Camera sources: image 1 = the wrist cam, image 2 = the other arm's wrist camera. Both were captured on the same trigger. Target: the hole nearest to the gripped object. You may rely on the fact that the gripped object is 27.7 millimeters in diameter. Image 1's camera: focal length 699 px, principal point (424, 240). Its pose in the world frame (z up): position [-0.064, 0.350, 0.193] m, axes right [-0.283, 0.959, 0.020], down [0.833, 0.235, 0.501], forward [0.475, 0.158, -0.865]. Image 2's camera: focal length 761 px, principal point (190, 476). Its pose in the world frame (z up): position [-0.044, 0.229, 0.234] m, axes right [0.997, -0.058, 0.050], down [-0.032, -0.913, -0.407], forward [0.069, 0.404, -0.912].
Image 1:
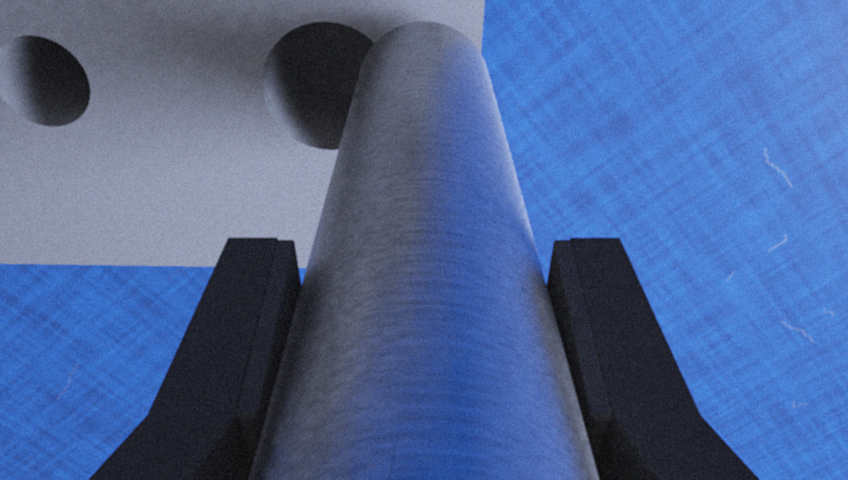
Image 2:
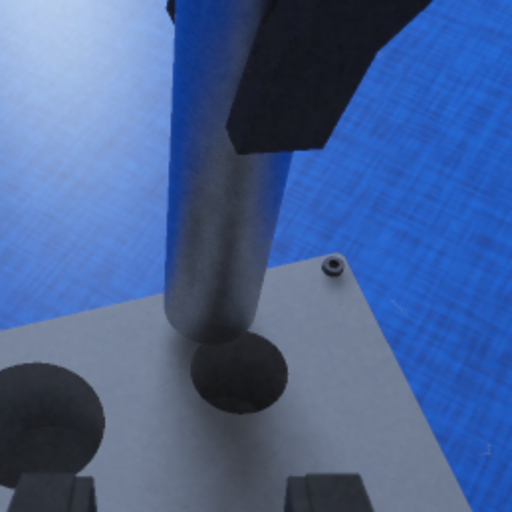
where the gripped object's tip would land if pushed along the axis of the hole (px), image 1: (423, 79)
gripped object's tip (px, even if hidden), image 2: (209, 308)
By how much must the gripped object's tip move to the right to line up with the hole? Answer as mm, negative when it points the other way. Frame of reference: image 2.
+12
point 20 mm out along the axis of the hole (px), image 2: (247, 331)
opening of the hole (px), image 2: (239, 371)
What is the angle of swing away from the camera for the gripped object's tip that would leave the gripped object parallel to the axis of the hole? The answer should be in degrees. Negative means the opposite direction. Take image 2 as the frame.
-1
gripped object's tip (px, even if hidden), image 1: (424, 85)
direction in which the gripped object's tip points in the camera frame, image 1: [0.00, -0.50, 0.87]
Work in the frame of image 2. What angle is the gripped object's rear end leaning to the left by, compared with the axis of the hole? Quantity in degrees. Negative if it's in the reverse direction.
-1
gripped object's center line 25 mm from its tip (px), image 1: (424, 127)
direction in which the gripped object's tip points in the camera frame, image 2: [-0.06, 0.39, 0.92]
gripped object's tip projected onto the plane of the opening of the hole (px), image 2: (208, 316)
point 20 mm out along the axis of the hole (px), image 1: (318, 121)
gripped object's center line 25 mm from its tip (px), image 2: (217, 253)
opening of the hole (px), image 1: (328, 88)
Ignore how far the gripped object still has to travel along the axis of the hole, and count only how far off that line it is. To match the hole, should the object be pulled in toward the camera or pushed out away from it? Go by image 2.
Pulled in
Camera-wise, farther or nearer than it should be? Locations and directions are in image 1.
Nearer
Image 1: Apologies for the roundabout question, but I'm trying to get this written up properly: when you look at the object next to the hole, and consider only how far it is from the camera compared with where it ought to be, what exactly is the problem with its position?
It's too close to the camera
